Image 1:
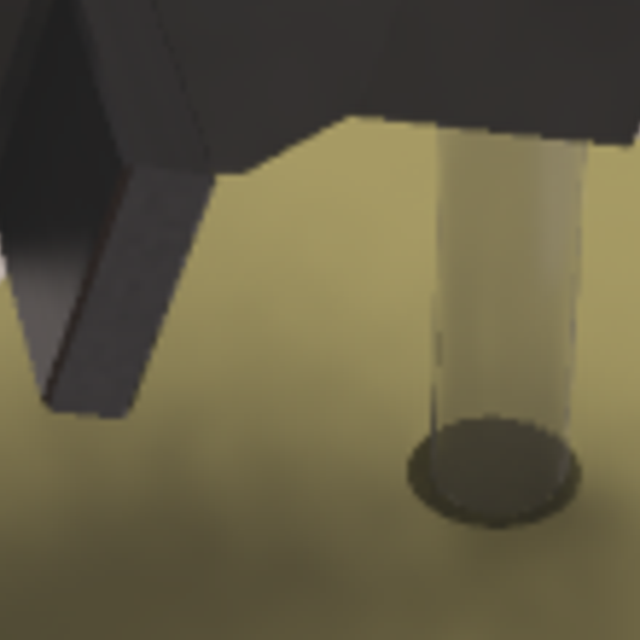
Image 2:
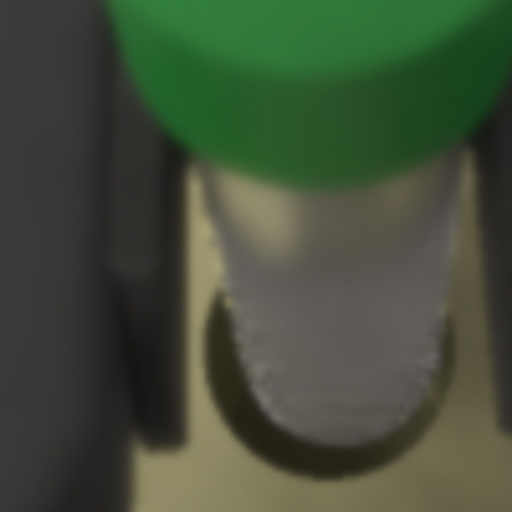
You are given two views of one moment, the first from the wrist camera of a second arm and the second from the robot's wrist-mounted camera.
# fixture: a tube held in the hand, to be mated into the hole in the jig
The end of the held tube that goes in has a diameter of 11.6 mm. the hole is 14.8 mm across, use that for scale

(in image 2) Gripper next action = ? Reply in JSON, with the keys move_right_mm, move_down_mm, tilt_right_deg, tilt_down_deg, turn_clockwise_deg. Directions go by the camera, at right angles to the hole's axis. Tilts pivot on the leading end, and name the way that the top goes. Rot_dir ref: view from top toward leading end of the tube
{"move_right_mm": -0.7, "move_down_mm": 0.1, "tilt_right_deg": 0, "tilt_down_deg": 0, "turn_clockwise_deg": 0}
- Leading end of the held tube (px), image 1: x=497, y=475
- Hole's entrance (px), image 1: x=494, y=471
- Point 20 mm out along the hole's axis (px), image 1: x=502, y=284
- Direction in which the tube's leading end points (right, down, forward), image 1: [0.06, 0.75, 0.66]
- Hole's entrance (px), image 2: x=328, y=346
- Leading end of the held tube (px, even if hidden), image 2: x=340, y=343
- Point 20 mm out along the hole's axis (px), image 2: x=323, y=273
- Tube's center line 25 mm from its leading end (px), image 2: x=335, y=248
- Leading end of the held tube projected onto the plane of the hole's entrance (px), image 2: x=340, y=344
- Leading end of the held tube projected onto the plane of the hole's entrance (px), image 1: x=497, y=476
